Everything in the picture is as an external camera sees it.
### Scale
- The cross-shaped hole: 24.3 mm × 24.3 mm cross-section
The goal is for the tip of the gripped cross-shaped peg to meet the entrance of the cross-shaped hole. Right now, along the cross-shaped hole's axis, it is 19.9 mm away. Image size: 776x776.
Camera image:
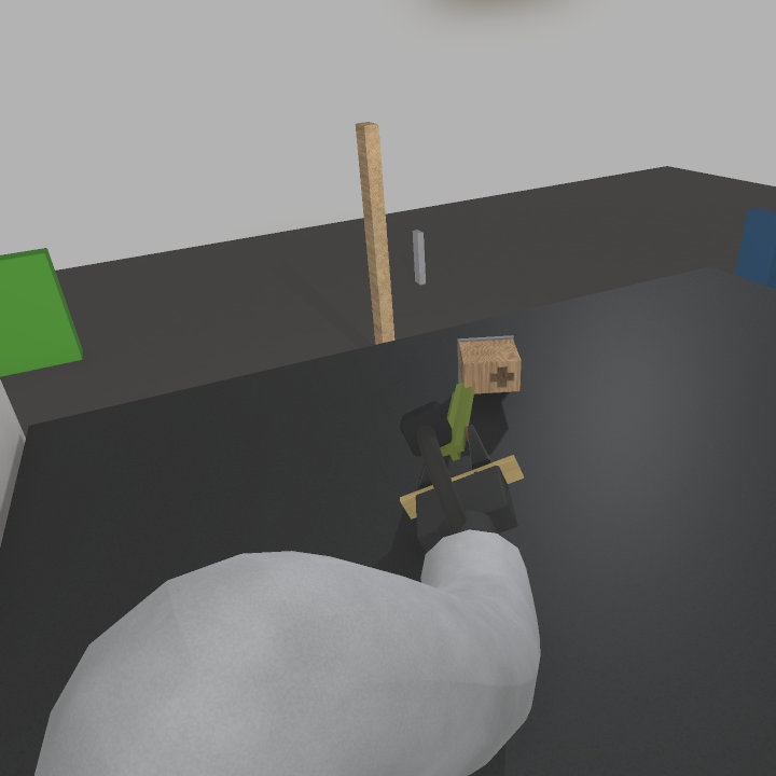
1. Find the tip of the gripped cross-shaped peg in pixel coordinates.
(463, 391)
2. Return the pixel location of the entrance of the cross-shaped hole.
(502, 377)
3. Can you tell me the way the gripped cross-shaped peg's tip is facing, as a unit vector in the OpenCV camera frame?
[0.20, -0.50, 0.84]
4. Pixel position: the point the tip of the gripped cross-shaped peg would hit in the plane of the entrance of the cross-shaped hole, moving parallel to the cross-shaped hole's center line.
(461, 382)
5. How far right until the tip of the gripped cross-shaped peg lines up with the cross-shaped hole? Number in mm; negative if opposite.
42.4
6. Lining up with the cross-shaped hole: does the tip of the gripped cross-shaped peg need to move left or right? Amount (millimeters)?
right, 42.4 mm
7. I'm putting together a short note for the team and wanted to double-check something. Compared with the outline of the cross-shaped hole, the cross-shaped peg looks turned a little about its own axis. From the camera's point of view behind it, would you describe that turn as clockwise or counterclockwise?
Counterclockwise
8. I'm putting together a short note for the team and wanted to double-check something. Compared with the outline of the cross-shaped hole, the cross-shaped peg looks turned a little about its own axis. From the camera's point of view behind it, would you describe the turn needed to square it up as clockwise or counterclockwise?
Clockwise
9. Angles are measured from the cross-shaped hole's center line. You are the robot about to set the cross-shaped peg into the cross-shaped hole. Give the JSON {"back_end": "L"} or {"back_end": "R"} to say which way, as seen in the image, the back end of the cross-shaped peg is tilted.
{"back_end": "L"}
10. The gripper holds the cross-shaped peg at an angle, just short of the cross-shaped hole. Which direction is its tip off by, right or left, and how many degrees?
Right, 11 degrees
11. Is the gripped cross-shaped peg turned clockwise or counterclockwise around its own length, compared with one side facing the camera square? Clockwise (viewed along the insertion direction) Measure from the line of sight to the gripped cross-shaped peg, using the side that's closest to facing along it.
counterclockwise
